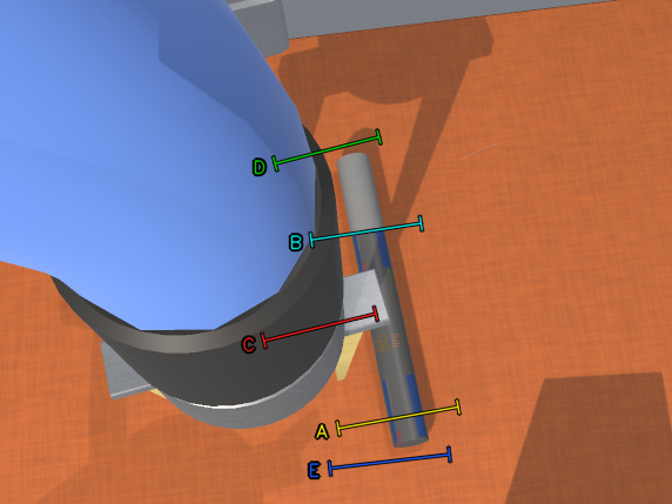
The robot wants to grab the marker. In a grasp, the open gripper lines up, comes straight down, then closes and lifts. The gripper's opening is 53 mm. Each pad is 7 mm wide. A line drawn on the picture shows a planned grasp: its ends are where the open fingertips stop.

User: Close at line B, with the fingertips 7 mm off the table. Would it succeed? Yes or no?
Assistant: Yes
